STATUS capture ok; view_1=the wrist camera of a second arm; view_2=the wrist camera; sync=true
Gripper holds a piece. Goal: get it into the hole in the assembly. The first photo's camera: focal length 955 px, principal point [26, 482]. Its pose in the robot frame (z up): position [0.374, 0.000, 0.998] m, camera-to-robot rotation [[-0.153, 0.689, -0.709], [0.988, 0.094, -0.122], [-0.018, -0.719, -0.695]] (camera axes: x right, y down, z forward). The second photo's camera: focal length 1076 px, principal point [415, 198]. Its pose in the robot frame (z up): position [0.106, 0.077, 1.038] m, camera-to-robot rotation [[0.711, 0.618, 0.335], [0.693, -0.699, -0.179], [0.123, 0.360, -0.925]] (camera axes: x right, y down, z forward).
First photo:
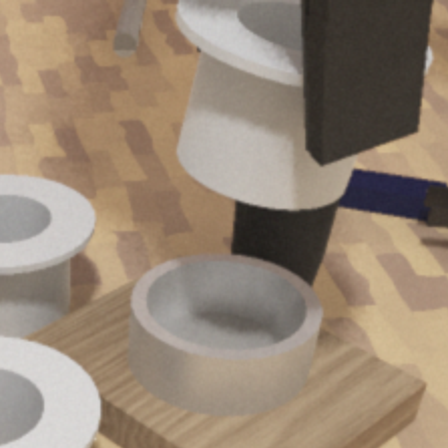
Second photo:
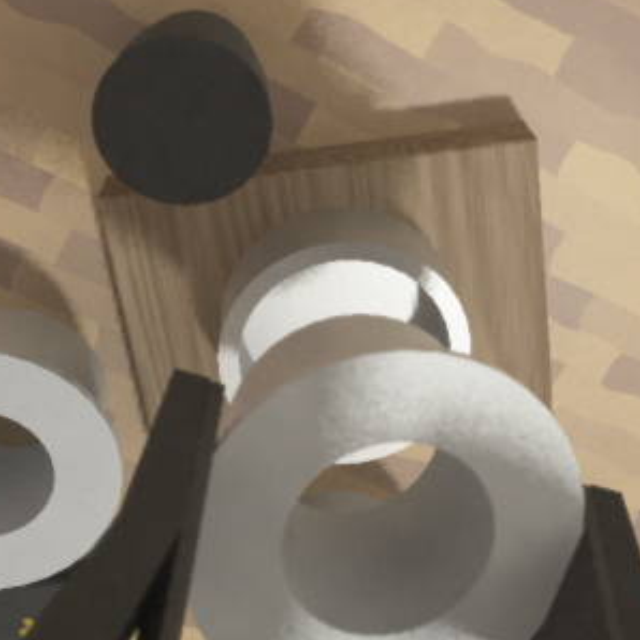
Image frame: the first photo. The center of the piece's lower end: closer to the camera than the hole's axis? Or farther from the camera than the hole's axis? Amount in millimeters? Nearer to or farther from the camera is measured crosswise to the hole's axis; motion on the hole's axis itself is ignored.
farther, 5.1 mm
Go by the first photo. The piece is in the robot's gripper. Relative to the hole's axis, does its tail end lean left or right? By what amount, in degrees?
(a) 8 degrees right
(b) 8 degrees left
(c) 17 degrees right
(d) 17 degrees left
a
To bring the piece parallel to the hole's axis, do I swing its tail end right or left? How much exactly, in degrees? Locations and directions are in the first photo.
left, 8 degrees
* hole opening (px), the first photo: [225, 302]
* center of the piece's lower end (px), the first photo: [261, 165]
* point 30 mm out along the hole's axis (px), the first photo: [243, 183]
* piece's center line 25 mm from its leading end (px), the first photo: [298, 46]
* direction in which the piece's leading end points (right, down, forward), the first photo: [-0.12, 0.70, 0.71]
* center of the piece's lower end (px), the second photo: [352, 431]
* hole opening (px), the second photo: [346, 357]
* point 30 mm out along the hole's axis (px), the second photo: [358, 456]
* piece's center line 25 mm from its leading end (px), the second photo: [384, 524]
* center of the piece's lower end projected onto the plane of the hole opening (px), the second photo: [339, 328]
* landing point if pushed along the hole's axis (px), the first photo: [240, 292]
